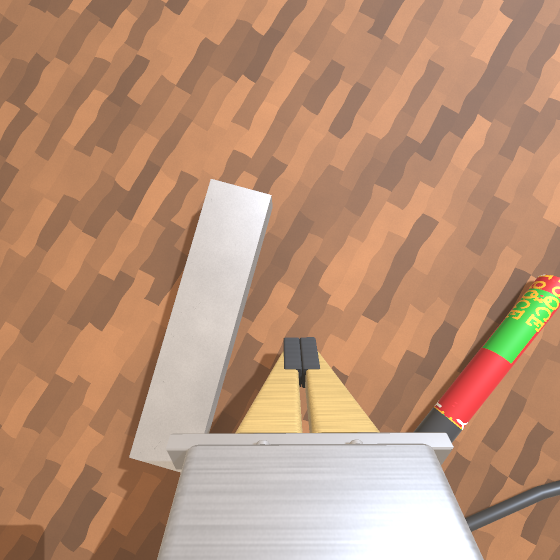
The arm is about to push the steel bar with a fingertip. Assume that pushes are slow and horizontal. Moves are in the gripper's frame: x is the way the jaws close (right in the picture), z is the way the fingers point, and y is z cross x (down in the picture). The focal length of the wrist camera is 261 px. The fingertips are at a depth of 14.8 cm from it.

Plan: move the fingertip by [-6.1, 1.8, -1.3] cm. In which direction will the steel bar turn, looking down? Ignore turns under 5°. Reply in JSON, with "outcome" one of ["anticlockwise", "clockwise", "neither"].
{"outcome": "clockwise"}
